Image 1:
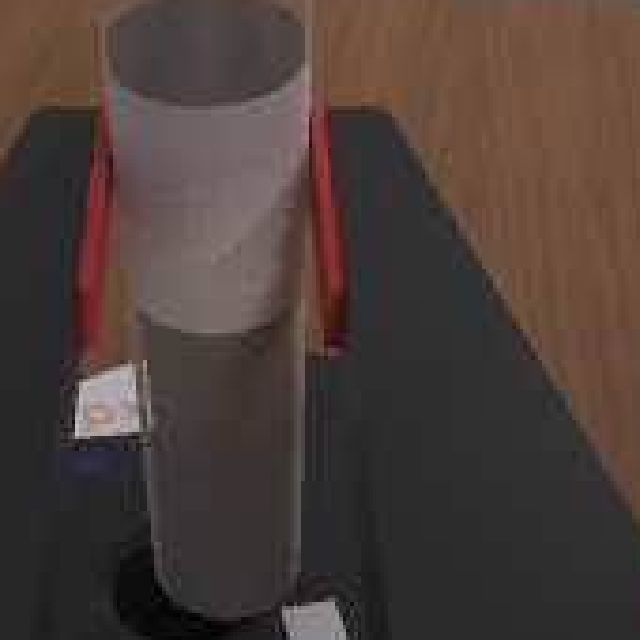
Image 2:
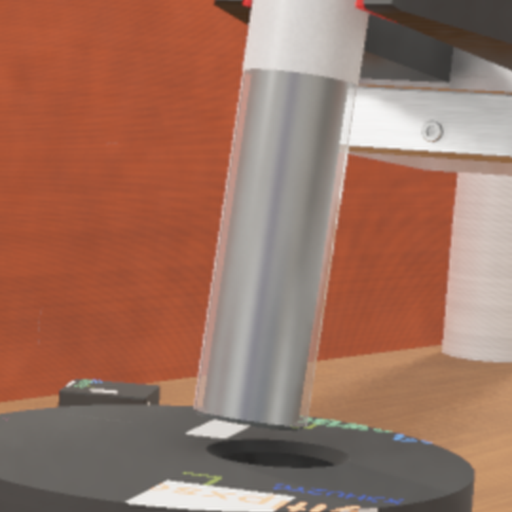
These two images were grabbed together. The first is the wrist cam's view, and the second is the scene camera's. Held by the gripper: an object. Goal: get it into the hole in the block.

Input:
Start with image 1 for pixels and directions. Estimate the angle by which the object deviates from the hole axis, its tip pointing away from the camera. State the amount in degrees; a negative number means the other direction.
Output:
7

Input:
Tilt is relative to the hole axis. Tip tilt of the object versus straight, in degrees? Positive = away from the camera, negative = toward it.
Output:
+7°

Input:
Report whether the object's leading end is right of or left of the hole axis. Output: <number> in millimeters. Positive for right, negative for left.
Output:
6.2

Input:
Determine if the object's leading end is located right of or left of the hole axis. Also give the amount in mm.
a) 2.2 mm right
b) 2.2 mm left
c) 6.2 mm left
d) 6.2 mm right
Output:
d

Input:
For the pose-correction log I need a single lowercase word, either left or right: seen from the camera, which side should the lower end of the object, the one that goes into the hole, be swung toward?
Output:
left

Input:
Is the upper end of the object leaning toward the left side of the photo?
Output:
Yes
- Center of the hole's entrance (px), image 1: (184, 582)
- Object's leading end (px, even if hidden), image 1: (227, 563)
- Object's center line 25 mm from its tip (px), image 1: (223, 463)
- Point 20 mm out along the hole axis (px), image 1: (182, 493)
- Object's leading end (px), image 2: (249, 422)
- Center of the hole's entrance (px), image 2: (278, 453)
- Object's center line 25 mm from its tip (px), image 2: (269, 284)
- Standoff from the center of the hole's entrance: 4.7 mm
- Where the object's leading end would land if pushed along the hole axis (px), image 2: (247, 447)
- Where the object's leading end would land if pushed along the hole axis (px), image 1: (227, 583)
